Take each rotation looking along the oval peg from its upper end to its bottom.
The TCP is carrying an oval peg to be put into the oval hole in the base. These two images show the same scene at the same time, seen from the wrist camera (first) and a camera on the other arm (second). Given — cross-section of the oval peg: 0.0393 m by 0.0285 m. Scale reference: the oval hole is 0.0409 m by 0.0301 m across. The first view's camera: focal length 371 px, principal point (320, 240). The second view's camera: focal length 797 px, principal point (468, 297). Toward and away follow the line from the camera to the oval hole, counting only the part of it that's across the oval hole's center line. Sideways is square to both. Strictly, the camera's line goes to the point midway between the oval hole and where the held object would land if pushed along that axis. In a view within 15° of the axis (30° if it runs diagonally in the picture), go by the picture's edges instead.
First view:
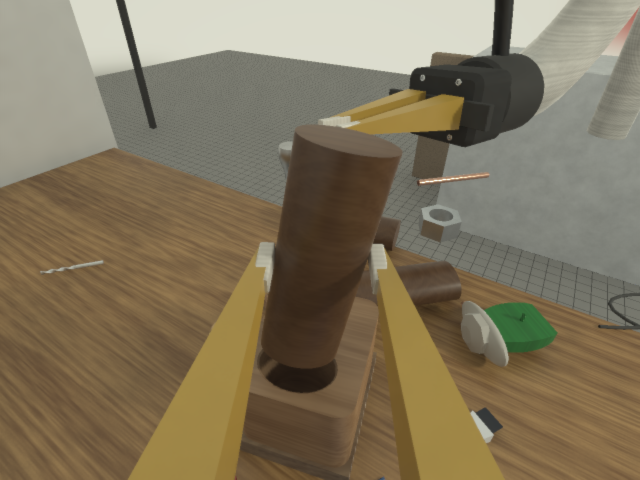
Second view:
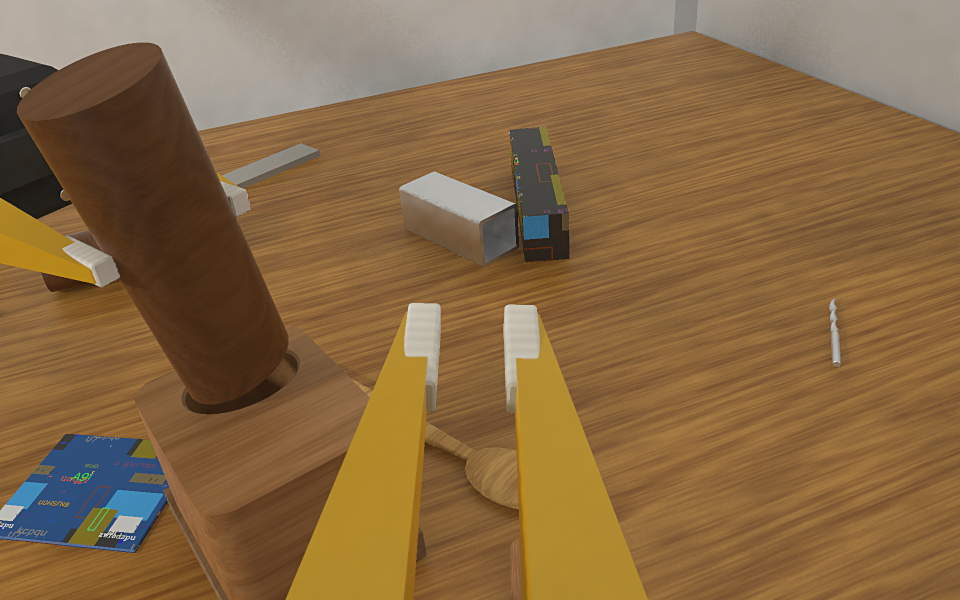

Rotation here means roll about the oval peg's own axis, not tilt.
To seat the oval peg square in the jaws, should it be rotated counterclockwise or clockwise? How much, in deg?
0°
